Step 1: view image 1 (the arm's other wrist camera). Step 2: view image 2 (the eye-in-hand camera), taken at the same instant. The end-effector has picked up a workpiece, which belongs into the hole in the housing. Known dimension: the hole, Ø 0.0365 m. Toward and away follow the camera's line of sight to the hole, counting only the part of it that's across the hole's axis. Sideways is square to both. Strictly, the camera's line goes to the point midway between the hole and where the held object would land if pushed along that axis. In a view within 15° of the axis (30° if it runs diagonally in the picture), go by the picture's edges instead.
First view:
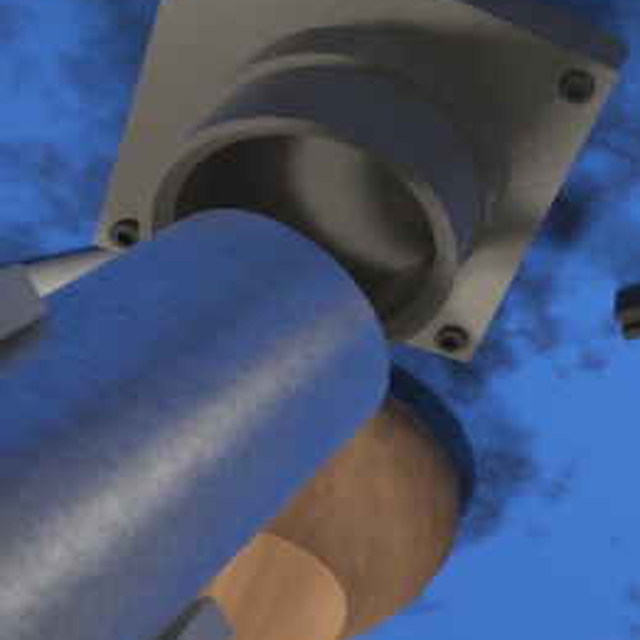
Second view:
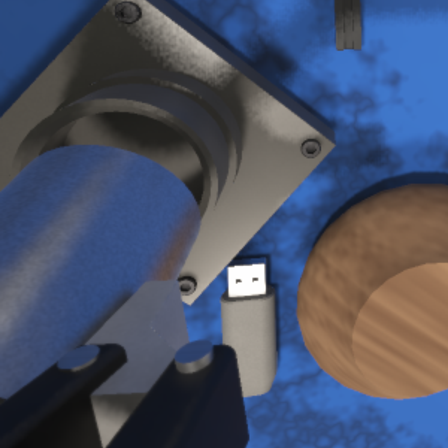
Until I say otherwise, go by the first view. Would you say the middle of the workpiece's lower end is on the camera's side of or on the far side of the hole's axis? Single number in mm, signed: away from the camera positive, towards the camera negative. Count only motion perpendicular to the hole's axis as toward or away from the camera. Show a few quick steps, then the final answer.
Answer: The first view: leading end at (270,328), hole at (303,248)
The second view: leading end at (112,211), hole at (119,185)
Let g be the gap along the axis, d the offset away from the first view's camera, and s the offset to the right in the first view
s ≈ 2.0 mm
In the first view it looks 11.0 mm out along the axis: 0.65 g + 0.76 d - 0.01 s = 11.0
In the second view it looks 2.5 mm across the axis (right is positive): 0.99 d + 0.13 s = 2.5
Solving: g = 14.3 mm, d = 2.3 mm
Answer: 2.3

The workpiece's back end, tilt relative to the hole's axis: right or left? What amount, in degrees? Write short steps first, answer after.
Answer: Leading end at (270,328)
30 mm back along its center line: (49,497)
If it were straight, that would be at (150,519)
The difference has a component of 101.3 px left
At about 10.76 px/mm, that's 101.3 / 10.76 = 9.4 mm
Its back end leans asin(9.4 / 30) = 18° that way, so its leading end points right
Answer: 18° left

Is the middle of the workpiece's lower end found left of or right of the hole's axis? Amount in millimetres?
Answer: 2.0 mm right
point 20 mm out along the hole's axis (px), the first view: (242,340)
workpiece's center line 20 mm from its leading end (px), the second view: (60,285)
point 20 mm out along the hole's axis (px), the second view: (85,222)
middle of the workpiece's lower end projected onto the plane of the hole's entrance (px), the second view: (133,186)
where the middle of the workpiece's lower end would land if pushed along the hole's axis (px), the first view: (309,264)

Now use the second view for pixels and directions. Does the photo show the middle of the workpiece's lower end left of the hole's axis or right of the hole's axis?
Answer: right

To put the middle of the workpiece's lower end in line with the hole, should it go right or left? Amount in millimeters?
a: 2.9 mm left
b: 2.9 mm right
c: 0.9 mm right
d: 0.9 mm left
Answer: a

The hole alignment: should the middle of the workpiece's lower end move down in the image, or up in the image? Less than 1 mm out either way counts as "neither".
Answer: neither
